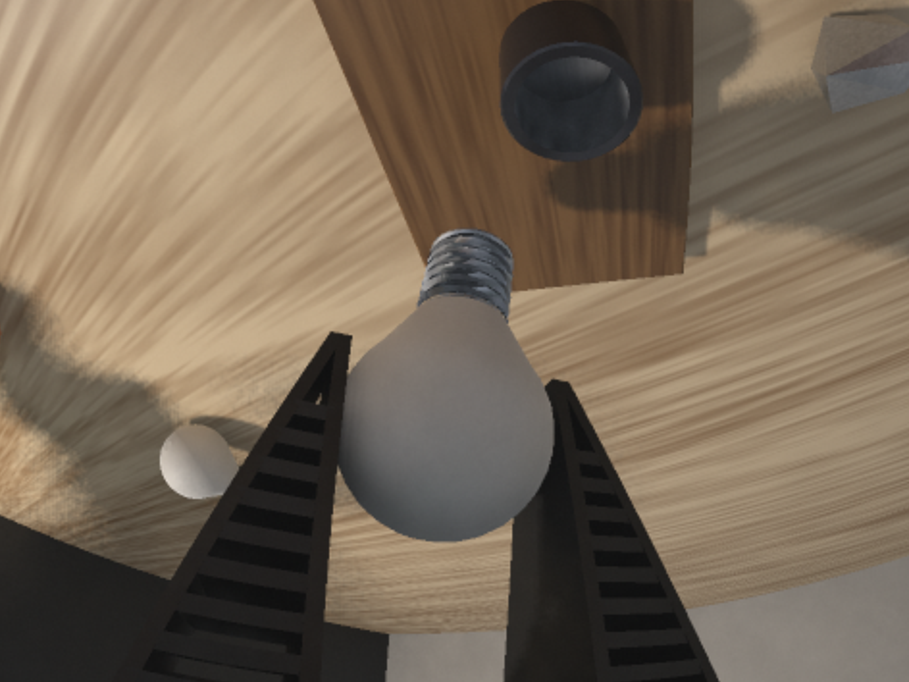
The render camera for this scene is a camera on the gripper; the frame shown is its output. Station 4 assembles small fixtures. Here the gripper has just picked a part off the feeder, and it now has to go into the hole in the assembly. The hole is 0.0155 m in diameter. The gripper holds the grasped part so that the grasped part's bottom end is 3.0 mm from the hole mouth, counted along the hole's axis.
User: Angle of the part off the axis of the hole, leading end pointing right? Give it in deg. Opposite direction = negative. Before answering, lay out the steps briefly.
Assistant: Leading end at (471, 255)
30 mm back along its center line: (444, 424)
If it were straight, that would be at (464, 424)
The difference has a component of 19.9 px left
At about 7.53 px/mm, that's 19.9 / 7.53 = 2.6 mm
Its tail end leans asin(2.6 / 30) = 5° that way, so its leading end points right
Answer: 5
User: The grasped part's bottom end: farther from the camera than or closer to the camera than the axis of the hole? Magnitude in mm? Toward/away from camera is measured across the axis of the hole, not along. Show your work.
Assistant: Leading end at (471, 255), hole at (572, 107)
Gap along the axis ≈ 3.0 mm
Pushed straight in, it lands at (472, 242)
Its miss has a component of 132.1 px farther from the camera
Scale that way ≈ 5.16 px/mm
Offset = 132.1 / 5.16 = 25.6 mm
Answer: 25.6 mm farther
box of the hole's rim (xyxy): [515, 57, 629, 152]
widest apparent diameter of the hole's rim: 114 px
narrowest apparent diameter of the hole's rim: 94 px
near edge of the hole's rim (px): (573, 57)
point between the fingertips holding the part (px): (443, 379)
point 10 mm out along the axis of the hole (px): (580, 151)
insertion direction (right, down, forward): [0.05, -0.81, 0.58]
